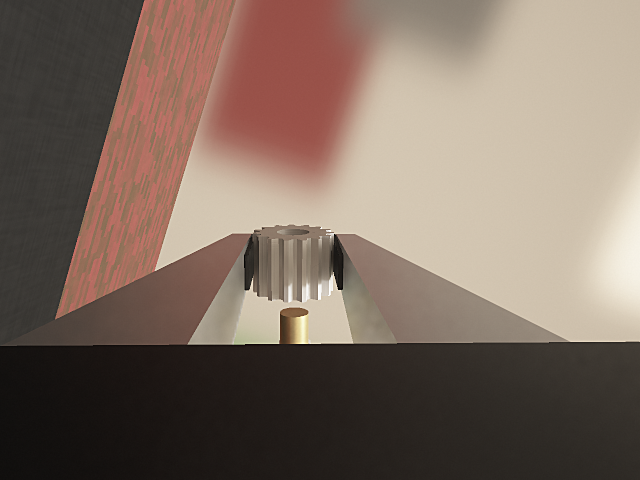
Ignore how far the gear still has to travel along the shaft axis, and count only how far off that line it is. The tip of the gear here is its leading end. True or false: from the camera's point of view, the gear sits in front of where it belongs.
False
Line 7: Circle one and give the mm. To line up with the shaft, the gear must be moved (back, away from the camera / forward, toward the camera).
Forward, toward the camera, 2 mm
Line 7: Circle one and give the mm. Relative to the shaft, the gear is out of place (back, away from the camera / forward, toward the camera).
Back, away from the camera, 2 mm
